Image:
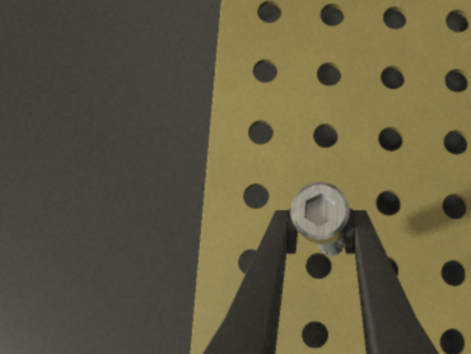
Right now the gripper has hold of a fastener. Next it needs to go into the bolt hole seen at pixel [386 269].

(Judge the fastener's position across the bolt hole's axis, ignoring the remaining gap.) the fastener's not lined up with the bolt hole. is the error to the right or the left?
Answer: to the left
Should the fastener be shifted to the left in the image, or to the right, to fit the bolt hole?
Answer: It should be shifted to the right.
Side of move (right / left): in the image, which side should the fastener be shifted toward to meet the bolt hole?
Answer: Right
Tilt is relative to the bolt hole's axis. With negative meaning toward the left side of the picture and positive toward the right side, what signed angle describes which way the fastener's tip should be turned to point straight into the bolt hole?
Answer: -4°
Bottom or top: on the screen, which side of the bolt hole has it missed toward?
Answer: top
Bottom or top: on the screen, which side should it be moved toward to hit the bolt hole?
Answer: bottom
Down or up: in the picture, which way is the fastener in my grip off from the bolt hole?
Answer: up
